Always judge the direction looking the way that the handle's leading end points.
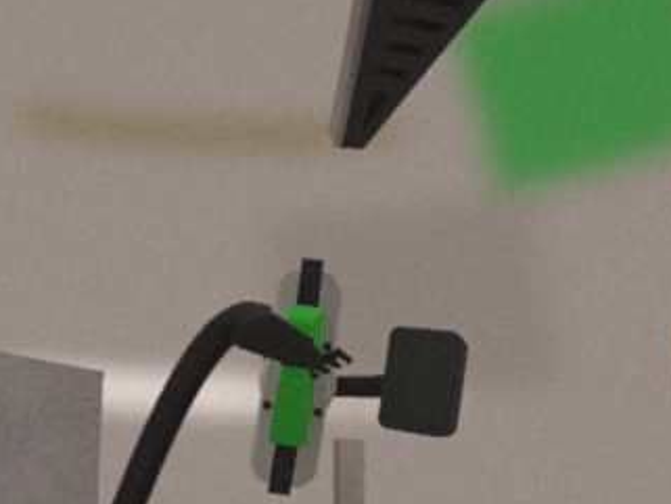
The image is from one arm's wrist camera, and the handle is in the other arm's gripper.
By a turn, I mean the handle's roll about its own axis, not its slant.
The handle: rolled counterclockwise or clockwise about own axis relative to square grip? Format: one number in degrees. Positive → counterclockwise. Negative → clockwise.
-31
